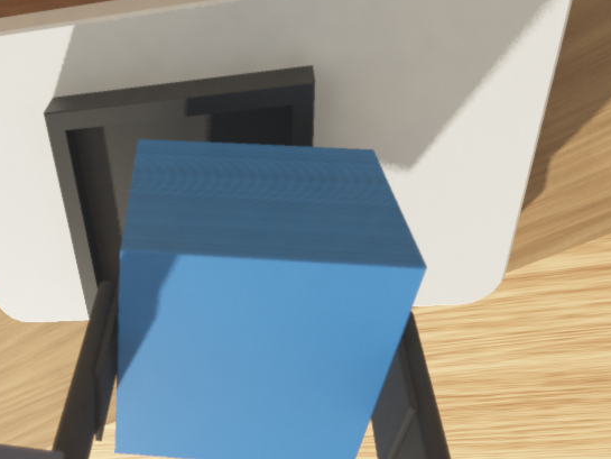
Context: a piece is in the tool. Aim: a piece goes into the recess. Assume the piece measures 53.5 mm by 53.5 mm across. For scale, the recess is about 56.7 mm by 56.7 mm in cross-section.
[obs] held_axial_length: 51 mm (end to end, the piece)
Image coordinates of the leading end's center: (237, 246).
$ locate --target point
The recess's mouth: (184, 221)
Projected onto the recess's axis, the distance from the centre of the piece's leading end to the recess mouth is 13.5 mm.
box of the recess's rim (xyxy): [64, 104, 293, 311]
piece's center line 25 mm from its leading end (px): (242, 302)
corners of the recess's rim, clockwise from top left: (64, 130), (293, 104), (291, 302), (101, 311)
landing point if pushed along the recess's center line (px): (239, 220)
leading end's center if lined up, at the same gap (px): (180, 247)

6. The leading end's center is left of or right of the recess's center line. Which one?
right

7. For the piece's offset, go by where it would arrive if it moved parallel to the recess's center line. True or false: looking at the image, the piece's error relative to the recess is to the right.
True

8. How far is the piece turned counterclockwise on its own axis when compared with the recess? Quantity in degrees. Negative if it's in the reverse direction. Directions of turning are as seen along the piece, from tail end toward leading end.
-10

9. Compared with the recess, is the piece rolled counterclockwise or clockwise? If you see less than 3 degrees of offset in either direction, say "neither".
clockwise

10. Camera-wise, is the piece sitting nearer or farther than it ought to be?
nearer

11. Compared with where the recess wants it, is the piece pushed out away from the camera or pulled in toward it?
Pulled in

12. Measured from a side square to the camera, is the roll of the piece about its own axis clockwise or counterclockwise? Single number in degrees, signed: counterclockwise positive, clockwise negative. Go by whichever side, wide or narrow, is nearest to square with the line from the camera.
-12
